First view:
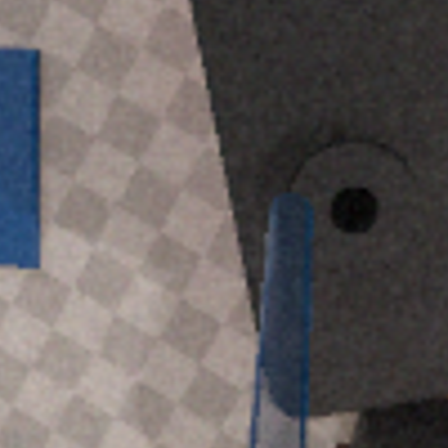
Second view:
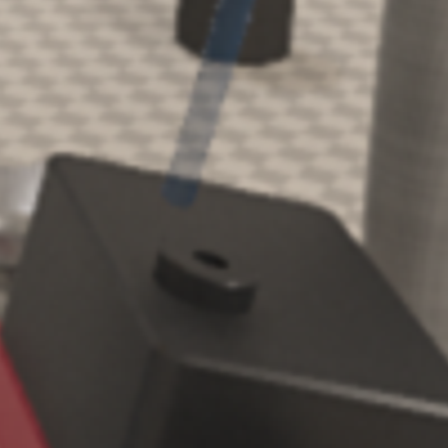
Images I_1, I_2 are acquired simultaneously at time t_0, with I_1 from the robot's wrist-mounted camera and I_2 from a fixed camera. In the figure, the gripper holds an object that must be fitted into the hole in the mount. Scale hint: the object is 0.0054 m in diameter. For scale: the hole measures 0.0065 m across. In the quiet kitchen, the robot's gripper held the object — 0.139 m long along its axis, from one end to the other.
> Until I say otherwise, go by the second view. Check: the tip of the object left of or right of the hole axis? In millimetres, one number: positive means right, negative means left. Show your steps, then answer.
Leading end at (176, 198), hole at (210, 259)
Gap along the axis ≈ 8.5 mm
Pushed straight in, it lands at (164, 243)
Its miss has a component of 49.4 px left
Scale that way ≈ 5.94 px/mm
Offset = 49.4 / 5.94 = 8.3 mm
Answer: -8.3
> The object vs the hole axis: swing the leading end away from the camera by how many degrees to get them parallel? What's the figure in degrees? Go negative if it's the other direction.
-9
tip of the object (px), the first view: (291, 212)
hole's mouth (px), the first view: (354, 210)
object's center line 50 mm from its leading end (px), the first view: (280, 392)
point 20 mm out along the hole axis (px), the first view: (360, 242)
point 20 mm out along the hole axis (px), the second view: (241, 152)
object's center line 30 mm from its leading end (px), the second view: (222, 47)
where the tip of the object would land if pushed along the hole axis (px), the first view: (291, 200)
